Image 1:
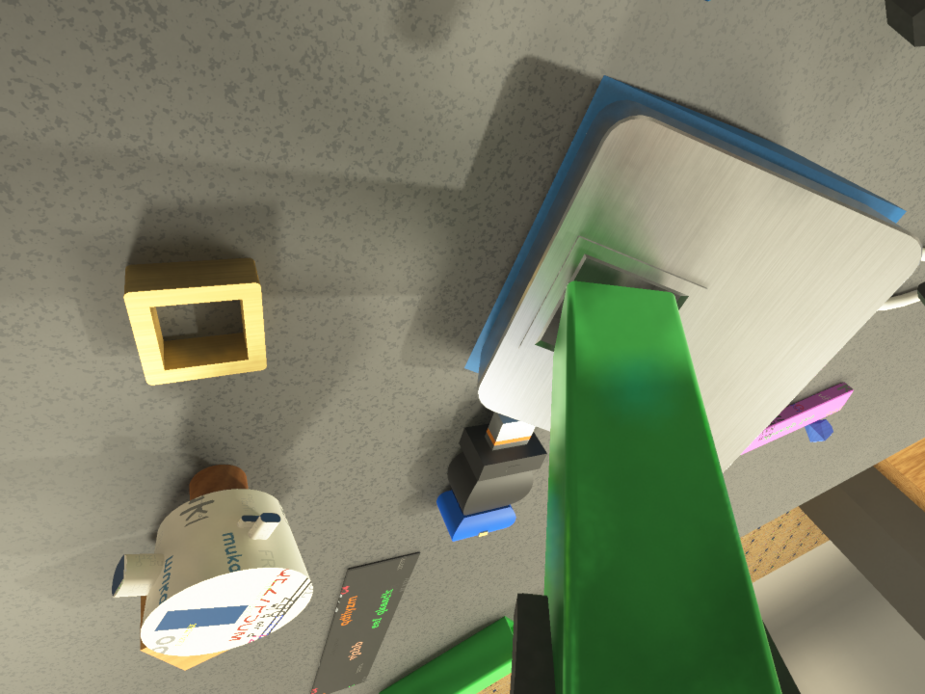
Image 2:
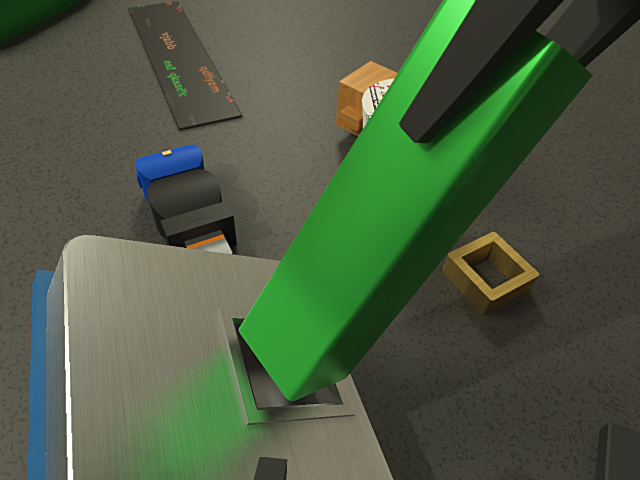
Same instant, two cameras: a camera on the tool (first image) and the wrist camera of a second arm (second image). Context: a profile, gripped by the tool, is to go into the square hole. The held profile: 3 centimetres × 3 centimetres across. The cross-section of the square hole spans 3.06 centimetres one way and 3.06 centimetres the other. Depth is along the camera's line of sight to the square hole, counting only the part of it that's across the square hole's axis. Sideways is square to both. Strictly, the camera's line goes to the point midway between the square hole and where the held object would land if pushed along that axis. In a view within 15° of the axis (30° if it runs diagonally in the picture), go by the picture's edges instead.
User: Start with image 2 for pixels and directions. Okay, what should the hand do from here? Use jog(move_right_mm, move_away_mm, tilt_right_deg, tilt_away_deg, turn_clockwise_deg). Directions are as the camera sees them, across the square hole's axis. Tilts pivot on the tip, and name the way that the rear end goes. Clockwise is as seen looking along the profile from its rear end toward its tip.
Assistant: jog(0.0, 0.0, 4, -5, 18)

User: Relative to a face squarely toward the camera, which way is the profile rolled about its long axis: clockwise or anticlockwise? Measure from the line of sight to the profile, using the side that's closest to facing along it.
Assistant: Clockwise
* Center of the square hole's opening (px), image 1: (608, 321)
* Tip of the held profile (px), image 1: (610, 329)
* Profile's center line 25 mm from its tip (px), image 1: (615, 386)
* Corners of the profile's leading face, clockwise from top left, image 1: (567, 280), (677, 292), (649, 374), (552, 361)
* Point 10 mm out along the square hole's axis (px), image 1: (612, 338)
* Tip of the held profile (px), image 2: (294, 353)
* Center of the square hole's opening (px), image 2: (287, 361)
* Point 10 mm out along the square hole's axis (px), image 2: (302, 344)
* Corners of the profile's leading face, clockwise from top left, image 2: (236, 327), (298, 313), (349, 377), (289, 403)
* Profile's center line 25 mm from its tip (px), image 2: (332, 300)
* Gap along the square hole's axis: 4.7 mm
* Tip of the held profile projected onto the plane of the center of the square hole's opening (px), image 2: (287, 360)
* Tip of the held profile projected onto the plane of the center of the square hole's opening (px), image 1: (608, 321)
